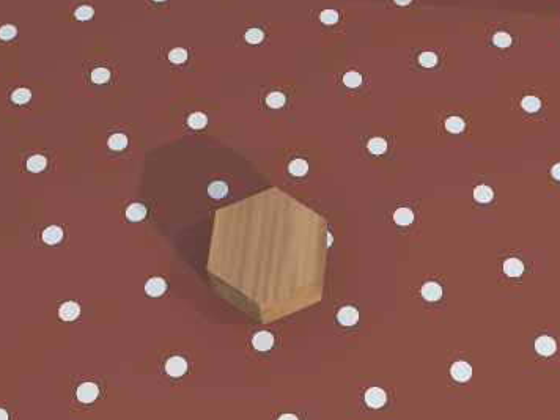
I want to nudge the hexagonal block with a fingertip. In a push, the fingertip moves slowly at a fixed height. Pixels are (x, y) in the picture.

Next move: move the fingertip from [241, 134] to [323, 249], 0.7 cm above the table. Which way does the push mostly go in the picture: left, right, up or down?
down

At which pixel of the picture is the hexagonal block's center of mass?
[269, 255]

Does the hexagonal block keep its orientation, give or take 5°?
No
